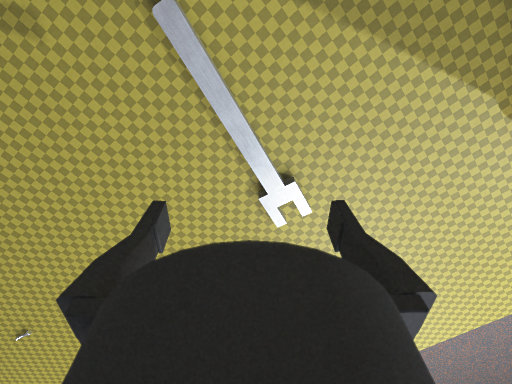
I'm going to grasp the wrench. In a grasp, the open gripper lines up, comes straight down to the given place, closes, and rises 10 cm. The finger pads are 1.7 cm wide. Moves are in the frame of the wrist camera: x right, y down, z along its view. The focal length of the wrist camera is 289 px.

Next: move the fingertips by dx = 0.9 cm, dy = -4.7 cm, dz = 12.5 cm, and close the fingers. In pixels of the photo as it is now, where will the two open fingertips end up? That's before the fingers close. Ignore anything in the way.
[221, 152] and [304, 152]

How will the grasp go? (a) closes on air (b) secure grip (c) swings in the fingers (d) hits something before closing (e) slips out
b
